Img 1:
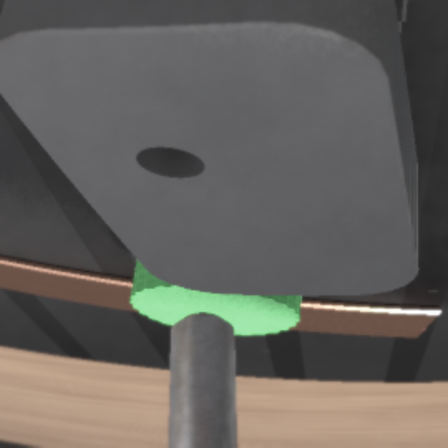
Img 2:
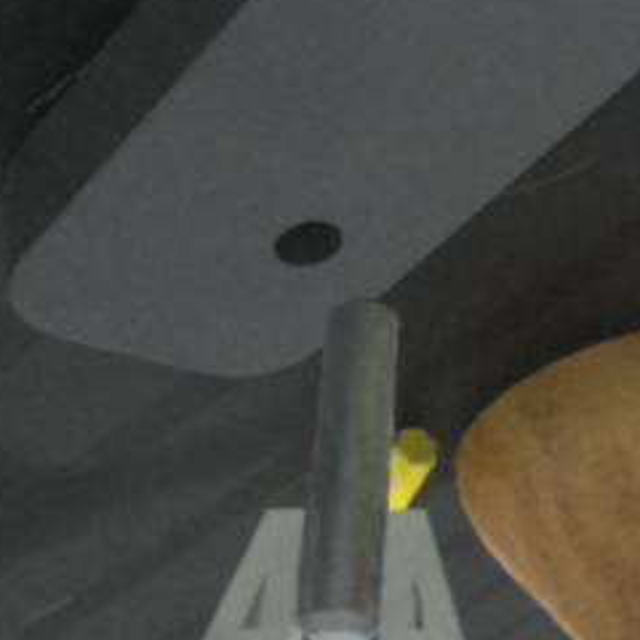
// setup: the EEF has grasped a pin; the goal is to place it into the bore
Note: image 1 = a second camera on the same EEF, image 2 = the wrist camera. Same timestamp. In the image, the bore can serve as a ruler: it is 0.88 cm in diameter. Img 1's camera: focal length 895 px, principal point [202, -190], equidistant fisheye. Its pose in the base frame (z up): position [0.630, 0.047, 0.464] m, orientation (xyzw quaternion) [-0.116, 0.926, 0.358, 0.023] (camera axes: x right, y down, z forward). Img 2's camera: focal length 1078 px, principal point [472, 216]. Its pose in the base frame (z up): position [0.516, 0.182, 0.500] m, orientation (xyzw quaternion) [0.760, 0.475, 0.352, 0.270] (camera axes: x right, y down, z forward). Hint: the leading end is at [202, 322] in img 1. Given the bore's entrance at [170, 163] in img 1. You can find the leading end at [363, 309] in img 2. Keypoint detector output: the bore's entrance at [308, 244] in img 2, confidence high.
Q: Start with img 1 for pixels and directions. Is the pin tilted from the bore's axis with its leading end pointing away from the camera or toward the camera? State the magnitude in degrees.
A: 15 deg away
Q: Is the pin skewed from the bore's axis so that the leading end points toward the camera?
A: no
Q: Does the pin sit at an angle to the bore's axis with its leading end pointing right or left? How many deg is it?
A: 6 deg left
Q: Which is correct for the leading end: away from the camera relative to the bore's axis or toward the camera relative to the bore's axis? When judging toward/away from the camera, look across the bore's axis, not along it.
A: away
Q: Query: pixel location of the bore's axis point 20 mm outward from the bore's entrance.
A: [145, 310]
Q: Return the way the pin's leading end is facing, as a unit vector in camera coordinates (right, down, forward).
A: [0.00, -0.45, 0.89]
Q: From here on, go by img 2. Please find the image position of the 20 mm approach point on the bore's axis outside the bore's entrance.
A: [340, 376]
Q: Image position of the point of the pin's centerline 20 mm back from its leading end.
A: [350, 480]
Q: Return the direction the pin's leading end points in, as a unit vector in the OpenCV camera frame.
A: [0.00, -0.79, 0.62]
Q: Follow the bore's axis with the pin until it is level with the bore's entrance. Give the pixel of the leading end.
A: [330, 188]
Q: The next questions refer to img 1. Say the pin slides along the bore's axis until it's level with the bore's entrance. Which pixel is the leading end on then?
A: [220, 194]
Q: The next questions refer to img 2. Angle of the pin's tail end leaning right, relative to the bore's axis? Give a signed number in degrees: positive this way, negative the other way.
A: -16
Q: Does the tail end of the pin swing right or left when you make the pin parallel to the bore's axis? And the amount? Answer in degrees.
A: 16 deg right
